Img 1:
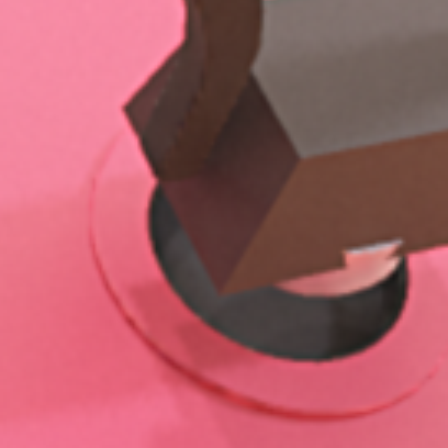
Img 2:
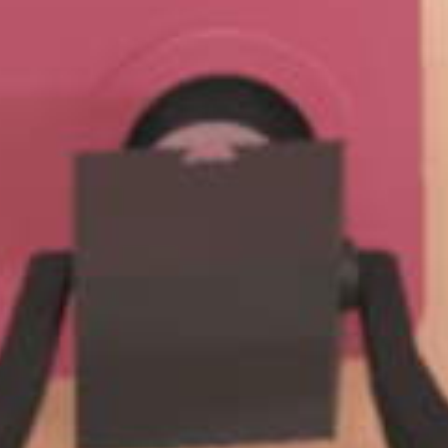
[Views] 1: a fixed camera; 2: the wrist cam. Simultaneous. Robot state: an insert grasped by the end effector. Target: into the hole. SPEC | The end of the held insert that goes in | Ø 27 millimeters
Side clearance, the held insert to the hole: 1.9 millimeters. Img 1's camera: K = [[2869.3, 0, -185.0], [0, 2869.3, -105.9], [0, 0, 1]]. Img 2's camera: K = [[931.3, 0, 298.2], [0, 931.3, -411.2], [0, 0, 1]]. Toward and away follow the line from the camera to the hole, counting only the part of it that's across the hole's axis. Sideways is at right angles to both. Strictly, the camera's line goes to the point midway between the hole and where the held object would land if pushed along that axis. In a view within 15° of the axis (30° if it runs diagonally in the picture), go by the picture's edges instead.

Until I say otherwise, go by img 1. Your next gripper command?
It's lined up and straight, so slide it straight in.
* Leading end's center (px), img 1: (294,203)
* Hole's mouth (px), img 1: (278,245)
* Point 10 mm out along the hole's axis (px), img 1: (306,196)
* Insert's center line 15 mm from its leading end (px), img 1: (338,126)
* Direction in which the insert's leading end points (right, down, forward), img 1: [-0.21, 0.66, 0.72]
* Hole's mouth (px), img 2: (220,175)
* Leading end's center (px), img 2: (213,208)
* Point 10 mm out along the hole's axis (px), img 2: (218,218)
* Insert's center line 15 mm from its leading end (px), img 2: (209,282)
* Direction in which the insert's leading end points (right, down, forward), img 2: [-0.06, 0.00, 1.00]
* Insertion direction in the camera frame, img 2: [-0.06, 0.00, 1.00]
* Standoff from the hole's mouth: 8 mm
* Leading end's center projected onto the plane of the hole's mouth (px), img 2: (215,173)
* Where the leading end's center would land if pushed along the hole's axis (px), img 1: (271,244)
